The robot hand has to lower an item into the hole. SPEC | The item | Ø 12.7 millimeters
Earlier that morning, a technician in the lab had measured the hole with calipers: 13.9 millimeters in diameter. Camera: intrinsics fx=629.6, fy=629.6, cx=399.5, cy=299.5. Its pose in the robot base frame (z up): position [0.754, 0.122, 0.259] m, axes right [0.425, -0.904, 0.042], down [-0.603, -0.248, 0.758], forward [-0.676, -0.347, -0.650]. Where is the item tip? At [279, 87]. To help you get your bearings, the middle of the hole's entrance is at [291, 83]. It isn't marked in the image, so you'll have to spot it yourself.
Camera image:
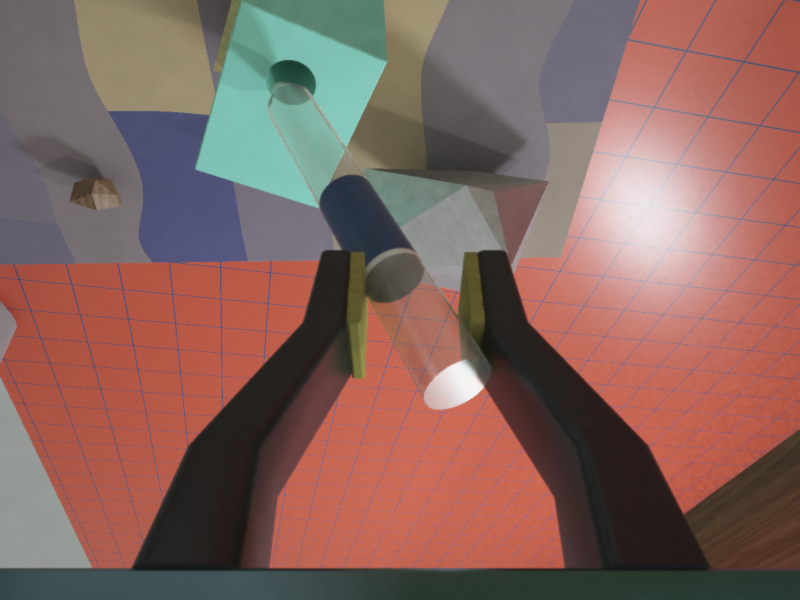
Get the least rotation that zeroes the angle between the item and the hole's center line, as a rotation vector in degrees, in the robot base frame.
[-18, -11, 0]
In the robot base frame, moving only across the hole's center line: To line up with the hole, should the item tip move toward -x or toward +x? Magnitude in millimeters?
+x, 2.1 mm
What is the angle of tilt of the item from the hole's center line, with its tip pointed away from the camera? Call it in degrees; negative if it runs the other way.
8
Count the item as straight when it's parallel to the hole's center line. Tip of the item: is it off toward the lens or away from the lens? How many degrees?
Away from the lens, 8°
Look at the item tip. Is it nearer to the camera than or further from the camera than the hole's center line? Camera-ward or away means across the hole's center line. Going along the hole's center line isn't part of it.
further
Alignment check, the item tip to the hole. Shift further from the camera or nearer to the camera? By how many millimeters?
nearer, 1.6 mm
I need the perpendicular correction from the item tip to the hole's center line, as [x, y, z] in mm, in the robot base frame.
[2.1, -2.6, 0.0]
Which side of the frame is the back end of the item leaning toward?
Right
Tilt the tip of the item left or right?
Right
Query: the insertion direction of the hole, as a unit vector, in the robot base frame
[0.00, 0.00, -1.00]
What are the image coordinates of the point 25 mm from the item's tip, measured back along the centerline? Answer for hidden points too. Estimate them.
[306, 132]
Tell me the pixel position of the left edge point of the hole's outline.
[265, 77]
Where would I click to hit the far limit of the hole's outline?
[287, 104]
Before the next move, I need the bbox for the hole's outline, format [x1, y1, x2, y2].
[265, 59, 316, 105]
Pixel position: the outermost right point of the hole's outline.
[315, 88]
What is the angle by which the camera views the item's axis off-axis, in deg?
30°
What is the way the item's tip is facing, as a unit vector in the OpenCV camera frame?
[-0.39, -0.67, 0.63]
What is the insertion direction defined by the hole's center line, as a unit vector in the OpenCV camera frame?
[-0.04, -0.76, 0.65]
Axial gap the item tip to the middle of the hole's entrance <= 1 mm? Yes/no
yes
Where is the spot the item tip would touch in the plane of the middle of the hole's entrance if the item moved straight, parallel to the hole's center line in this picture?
[279, 86]
